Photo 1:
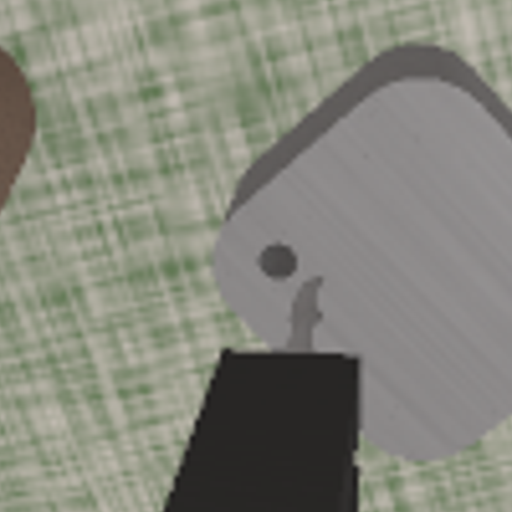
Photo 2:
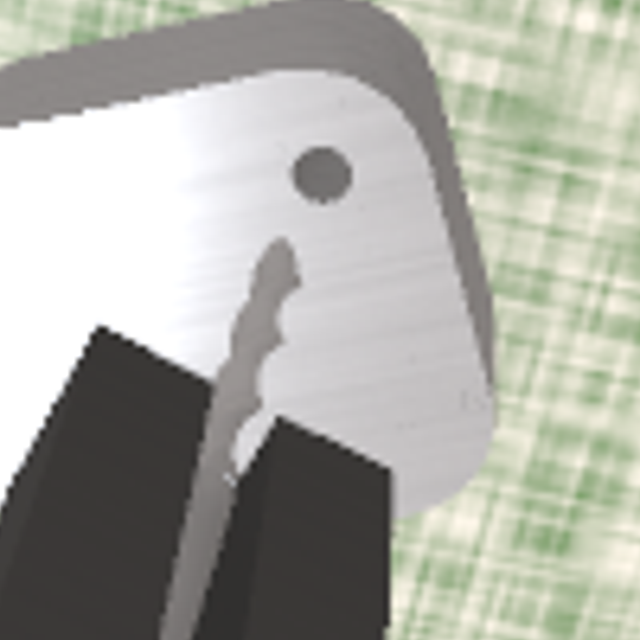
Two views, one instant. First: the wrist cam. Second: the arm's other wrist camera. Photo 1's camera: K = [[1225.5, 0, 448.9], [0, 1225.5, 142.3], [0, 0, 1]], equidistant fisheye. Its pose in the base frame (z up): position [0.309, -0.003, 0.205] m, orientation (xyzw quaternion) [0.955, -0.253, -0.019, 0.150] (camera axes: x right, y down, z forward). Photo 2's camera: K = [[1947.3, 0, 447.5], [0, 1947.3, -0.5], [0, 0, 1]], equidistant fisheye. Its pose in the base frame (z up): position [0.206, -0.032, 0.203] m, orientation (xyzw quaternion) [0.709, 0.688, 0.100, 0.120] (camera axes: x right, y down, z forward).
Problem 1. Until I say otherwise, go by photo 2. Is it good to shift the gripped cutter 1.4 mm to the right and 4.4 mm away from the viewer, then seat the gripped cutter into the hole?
Not yet. That move goes the wrong way. Swing the gripped cutter's tail end 3° to the right, pivoting on its leading end. Shift the gripped cutter 1.4 mm to the right and 4.4 mm toward the viewer. Then slide it straight in.
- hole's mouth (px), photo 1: (278, 261)
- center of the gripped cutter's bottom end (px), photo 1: (310, 286)
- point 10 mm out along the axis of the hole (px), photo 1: (270, 294)
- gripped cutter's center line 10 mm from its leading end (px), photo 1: (305, 326)
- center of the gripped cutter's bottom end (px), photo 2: (284, 259)
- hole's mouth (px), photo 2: (321, 175)
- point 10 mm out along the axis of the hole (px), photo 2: (310, 227)
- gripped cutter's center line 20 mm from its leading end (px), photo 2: (242, 380)
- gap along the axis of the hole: 7.2 mm
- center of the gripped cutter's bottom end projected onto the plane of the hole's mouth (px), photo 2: (293, 220)
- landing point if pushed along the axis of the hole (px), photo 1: (314, 263)

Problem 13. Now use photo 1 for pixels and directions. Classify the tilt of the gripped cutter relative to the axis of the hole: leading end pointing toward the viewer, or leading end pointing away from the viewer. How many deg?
toward, 3°

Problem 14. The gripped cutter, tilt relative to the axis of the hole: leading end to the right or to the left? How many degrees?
left, 1°

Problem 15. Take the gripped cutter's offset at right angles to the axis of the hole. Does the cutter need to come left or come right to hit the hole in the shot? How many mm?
Left, 4.5 mm

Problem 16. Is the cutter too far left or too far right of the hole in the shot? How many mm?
Right, 4.5 mm
